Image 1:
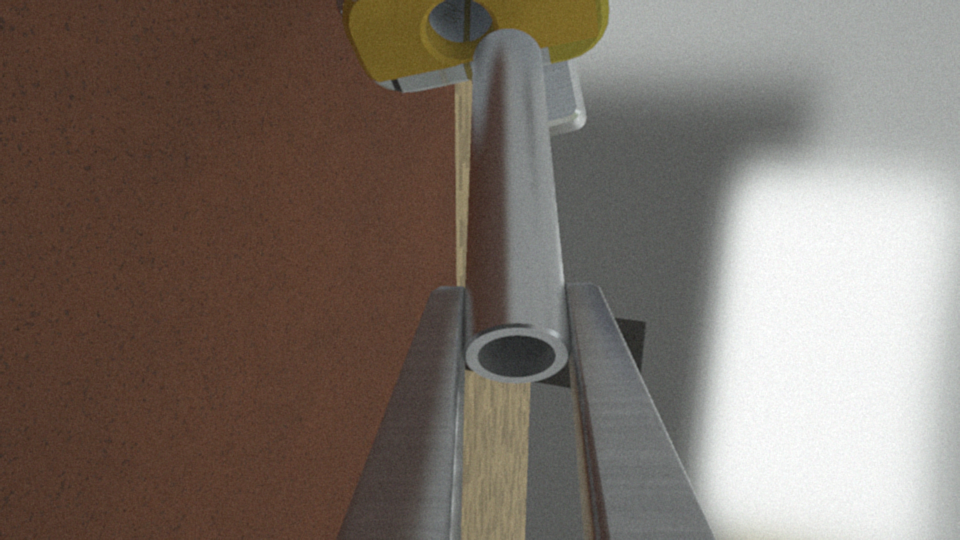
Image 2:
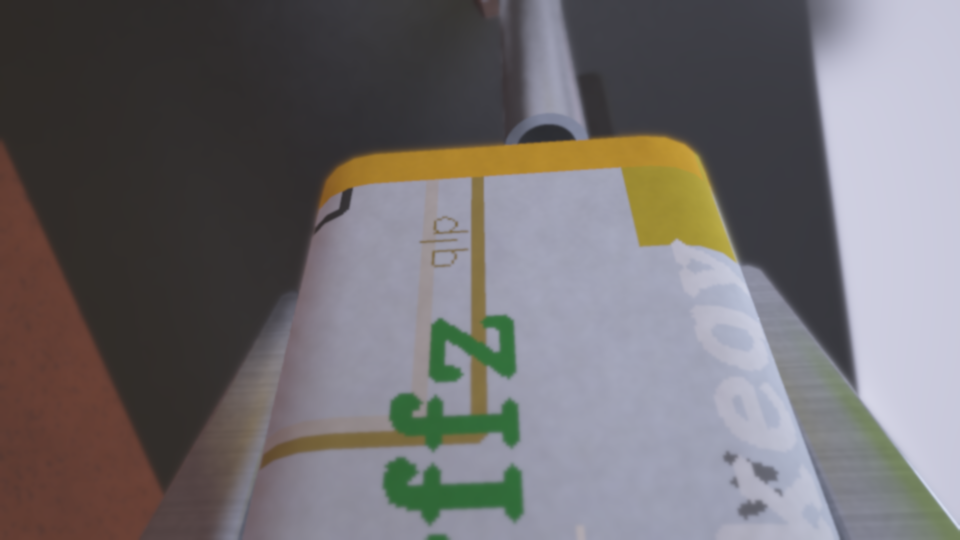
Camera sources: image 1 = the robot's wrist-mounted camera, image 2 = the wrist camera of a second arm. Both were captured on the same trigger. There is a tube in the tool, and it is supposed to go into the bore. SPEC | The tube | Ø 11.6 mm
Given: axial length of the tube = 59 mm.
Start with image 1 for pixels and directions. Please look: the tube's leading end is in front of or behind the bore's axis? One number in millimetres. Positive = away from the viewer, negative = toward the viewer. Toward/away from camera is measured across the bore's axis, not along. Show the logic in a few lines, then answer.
Tip at (507, 61), bore at (459, 33)
Gap along the axis ≈ 9.4 mm
Pushed straight in, it lands at (506, 29)
Its miss has a component of 3.7 px toward the viewer
Scale that way ≈ 5.06 px/mm
Offset = 3.7 / 5.06 = 0.7 mm
Final answer: -0.7
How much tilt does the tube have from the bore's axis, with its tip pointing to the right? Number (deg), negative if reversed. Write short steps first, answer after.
Tip at (507, 61)
50 mm back along its center line: (514, 293)
If it were straight, that would be at (517, 311)
The difference has a component of 3.8 px to the left
At about 8.43 px/mm, that's 3.8 / 8.43 = 0.5 mm
Its tail end leans asin(0.5 / 50) = 1° that way, so its tip points to the right
Final answer: 1
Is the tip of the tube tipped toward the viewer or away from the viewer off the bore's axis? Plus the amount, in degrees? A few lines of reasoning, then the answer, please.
If it were straight, the tube would be seen about 35° from end-on
It's seen about 31° from end-on
Its tail end leans 35 - 31 = 4° toward the viewer, so its tip points away from the viewer
Final answer: 4° away
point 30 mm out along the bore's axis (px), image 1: (455, 148)
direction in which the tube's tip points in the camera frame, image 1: [0.01, -0.76, 0.65]
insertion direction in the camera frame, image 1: [0.00, -0.81, 0.59]
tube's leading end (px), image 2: (546, 150)
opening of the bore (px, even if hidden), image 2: (487, 208)
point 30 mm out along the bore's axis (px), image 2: (485, 77)
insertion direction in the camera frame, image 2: [0.01, 0.77, -0.64]
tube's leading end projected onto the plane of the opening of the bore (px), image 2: (552, 197)
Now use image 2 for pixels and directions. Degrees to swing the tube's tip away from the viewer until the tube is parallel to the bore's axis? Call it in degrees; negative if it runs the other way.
4
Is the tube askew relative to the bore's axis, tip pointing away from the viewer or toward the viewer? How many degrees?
4° toward
